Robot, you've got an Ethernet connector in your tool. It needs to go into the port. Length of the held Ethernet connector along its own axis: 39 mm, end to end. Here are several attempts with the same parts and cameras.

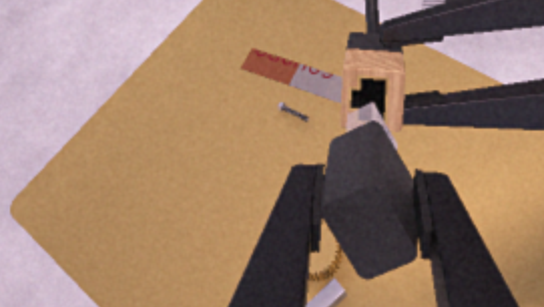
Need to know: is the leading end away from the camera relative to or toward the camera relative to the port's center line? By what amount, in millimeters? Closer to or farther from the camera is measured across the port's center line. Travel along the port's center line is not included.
2 mm toward
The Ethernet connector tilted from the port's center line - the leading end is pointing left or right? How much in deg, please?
0°
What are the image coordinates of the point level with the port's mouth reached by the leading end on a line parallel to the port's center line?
x=373, y=94
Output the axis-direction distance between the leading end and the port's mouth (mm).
21

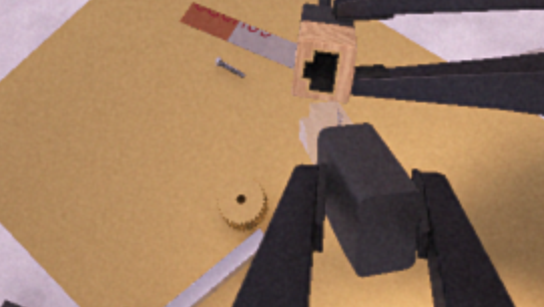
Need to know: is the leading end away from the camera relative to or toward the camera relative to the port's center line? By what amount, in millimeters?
0 mm
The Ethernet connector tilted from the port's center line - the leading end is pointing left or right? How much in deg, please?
18° left
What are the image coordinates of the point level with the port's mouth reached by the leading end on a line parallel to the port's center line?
x=323, y=72
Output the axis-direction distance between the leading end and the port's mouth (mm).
31

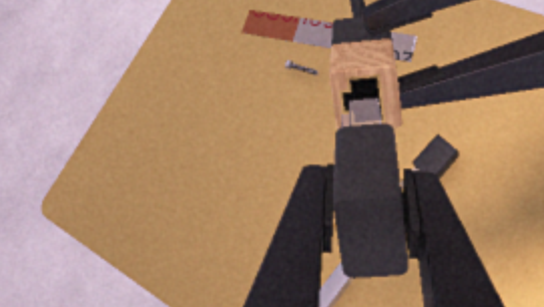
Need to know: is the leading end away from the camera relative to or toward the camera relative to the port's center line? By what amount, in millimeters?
0 mm
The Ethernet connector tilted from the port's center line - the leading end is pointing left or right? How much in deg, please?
0°
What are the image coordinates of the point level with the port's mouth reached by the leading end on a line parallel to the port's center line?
x=365, y=100
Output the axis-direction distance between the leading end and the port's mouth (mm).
10

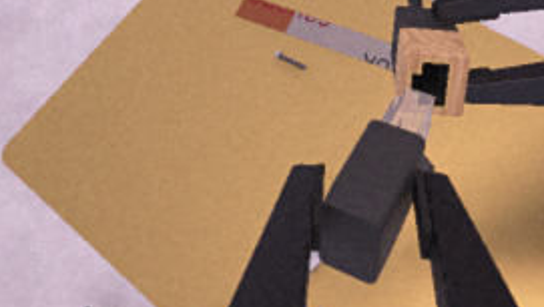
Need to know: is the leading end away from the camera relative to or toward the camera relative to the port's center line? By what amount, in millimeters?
3 mm toward
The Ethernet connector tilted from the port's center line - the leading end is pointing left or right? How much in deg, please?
25° right
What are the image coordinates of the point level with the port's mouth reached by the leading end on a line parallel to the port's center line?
x=410, y=76
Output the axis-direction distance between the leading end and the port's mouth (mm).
18

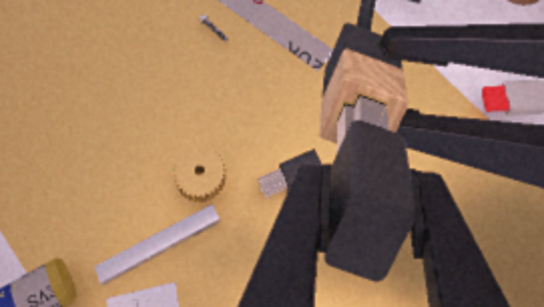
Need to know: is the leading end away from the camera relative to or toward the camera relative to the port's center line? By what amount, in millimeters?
0 mm
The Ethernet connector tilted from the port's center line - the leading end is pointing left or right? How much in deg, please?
0°
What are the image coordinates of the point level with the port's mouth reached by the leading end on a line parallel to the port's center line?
x=363, y=119
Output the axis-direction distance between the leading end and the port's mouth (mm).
1

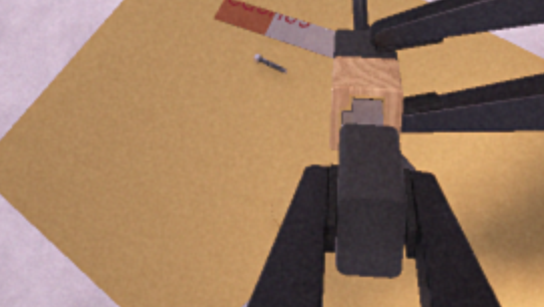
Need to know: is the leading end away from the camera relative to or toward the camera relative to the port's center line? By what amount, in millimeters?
0 mm
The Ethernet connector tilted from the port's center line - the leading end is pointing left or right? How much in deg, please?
0°
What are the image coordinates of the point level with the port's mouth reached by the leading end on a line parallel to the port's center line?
x=365, y=121
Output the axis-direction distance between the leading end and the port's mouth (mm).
0

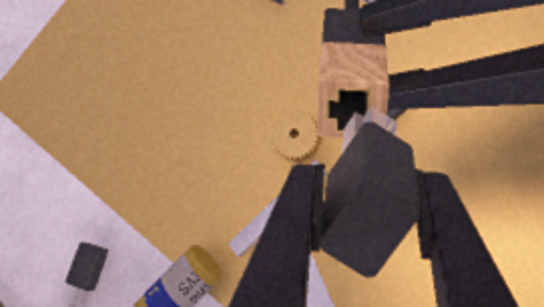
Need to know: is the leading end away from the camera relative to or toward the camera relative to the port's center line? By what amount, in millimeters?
3 mm away
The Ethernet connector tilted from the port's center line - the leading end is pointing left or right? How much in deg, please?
1° right
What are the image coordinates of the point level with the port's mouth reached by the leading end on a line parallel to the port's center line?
x=369, y=120
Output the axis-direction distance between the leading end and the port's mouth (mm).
5

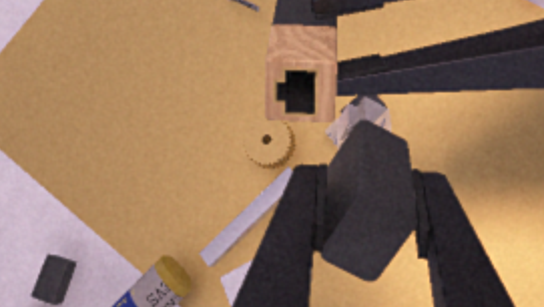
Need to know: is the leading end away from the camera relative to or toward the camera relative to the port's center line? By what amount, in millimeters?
7 mm away
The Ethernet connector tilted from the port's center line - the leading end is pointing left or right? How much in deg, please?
1° right
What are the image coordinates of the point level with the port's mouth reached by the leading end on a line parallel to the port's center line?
x=363, y=118
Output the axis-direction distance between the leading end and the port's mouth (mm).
1
